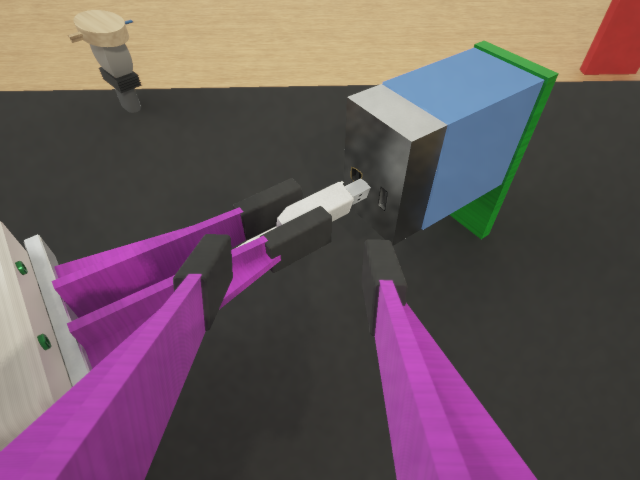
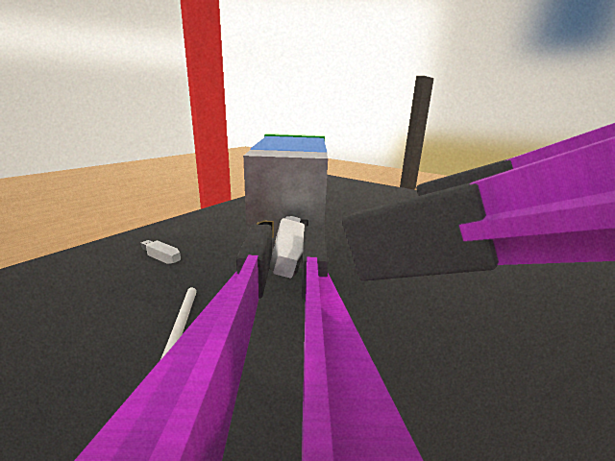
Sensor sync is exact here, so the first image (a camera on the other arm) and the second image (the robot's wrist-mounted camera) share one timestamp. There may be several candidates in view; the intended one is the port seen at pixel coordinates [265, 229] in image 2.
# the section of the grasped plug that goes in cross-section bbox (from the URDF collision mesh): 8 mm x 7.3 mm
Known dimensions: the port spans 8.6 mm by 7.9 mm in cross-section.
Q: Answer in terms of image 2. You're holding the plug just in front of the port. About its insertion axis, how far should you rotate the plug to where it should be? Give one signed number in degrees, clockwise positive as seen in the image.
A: -14°

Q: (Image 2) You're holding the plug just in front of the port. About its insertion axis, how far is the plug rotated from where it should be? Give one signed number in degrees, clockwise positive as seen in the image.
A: +14°

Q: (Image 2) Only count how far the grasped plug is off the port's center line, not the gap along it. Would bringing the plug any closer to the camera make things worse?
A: Yes

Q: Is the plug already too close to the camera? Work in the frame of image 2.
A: Yes
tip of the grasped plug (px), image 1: (364, 187)
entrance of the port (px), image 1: (356, 176)
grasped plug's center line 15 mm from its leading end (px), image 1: (339, 199)
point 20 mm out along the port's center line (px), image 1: (324, 191)
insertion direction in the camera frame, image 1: [0.82, -0.43, 0.38]
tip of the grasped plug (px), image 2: (291, 223)
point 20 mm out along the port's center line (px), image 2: (259, 244)
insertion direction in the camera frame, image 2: [0.02, -0.38, 0.92]
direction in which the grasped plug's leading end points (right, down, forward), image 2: [0.01, -0.39, 0.92]
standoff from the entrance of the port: 7.3 mm
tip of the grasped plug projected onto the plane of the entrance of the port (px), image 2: (292, 218)
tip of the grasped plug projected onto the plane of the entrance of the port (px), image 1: (376, 181)
